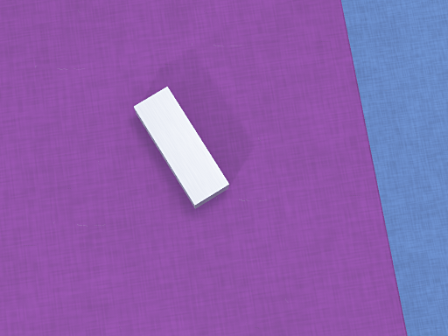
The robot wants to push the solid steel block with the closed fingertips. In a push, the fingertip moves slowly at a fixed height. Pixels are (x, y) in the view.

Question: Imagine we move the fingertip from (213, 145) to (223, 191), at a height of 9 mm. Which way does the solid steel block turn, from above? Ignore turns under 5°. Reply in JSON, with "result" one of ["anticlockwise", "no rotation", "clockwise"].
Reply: {"result": "clockwise"}
